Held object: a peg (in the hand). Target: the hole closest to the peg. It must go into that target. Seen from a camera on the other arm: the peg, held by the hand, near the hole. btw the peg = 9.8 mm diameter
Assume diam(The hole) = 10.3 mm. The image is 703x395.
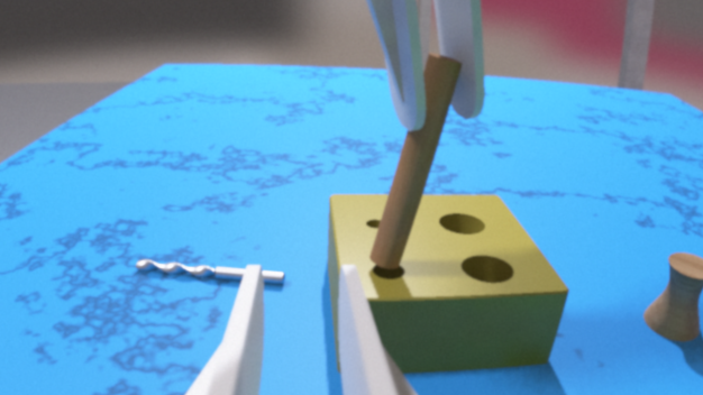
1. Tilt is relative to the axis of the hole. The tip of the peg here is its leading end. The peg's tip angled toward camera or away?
toward
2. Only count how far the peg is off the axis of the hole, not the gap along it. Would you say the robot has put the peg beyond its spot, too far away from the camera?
Yes
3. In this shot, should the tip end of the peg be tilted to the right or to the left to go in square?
It should be tilted to the right.
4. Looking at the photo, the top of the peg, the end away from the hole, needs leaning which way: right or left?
left
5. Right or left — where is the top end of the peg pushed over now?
It is pushed over to the right.
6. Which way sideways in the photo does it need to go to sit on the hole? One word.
right
